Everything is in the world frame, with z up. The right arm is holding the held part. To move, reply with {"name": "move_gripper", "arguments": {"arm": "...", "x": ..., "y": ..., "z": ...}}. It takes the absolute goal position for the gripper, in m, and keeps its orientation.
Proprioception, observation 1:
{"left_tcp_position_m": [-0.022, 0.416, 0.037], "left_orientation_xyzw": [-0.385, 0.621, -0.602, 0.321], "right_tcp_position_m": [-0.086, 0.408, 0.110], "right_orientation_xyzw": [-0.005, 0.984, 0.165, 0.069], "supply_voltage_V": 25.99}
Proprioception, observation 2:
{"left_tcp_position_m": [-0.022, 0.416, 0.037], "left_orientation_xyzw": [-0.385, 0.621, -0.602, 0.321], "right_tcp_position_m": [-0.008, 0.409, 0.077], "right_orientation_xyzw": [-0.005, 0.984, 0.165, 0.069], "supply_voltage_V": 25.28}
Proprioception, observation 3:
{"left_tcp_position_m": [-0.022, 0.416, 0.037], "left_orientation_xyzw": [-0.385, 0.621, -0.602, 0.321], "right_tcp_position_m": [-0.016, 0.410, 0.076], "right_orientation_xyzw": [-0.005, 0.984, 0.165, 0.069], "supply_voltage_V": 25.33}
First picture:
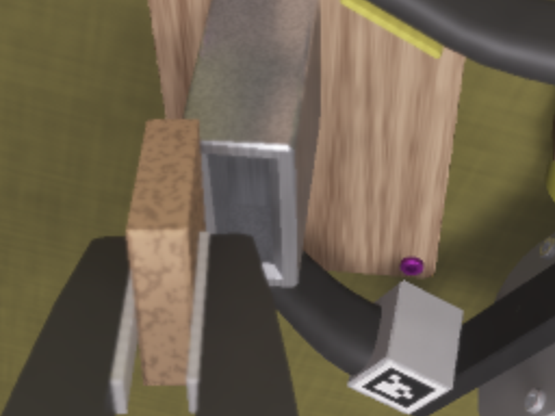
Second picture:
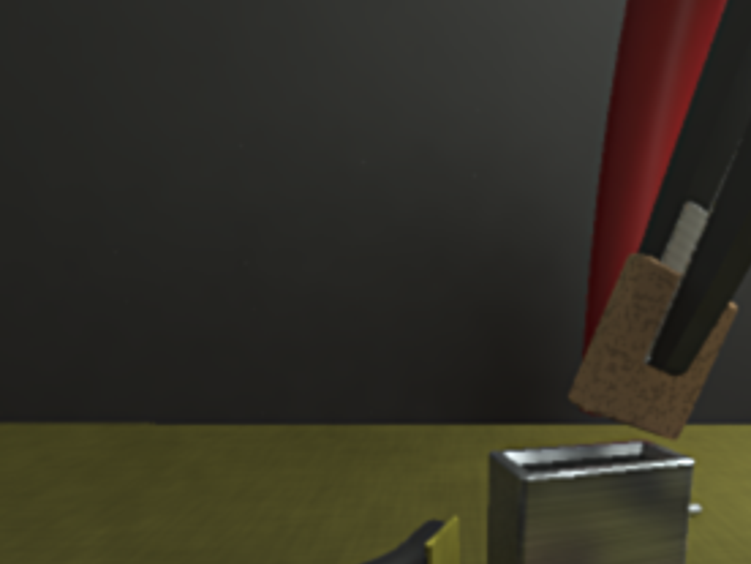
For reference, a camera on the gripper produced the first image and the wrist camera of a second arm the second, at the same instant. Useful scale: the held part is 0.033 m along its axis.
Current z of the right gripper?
0.076 m
